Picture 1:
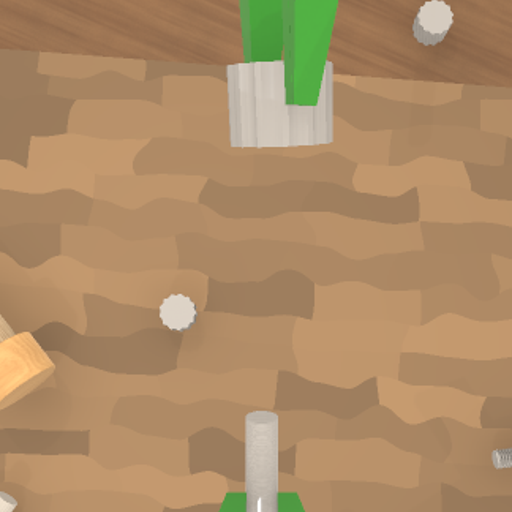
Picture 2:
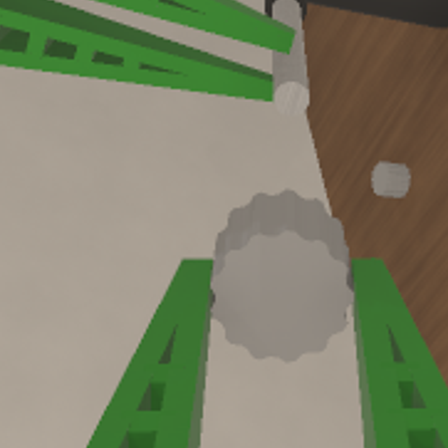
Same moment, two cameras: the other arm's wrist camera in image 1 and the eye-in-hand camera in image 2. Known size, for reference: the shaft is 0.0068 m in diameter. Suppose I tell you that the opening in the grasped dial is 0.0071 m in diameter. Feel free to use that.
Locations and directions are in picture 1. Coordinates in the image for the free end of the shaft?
(261, 417)
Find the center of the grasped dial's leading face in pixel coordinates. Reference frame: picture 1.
(281, 144)
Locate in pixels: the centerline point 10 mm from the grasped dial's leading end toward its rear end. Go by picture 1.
(279, 87)
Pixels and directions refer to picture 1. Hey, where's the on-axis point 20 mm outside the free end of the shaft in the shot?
(261, 323)
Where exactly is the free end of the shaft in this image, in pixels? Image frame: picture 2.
(291, 99)
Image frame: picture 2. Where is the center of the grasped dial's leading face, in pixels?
(281, 251)
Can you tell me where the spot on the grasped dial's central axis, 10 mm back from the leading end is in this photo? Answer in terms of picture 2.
(281, 283)
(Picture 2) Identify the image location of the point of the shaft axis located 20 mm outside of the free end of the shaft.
(293, 139)
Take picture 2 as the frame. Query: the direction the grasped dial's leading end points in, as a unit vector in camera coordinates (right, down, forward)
[-0.03, -0.26, 0.97]
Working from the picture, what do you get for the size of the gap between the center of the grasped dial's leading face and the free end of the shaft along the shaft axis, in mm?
54.8
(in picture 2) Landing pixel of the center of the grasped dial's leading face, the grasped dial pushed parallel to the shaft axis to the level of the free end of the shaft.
(278, 114)
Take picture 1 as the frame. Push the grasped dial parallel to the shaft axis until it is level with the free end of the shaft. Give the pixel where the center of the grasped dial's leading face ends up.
(279, 419)
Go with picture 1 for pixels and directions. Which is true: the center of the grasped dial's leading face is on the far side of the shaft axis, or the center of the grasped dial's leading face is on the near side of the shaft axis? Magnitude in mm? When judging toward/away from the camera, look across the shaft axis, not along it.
1.4 mm to the near side
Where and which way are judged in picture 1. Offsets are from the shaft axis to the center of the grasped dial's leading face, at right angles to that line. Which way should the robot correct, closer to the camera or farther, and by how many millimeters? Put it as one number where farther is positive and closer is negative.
+1.4 mm
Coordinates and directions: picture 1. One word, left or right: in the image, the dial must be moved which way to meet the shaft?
left
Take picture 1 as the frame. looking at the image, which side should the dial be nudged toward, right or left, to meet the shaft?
left
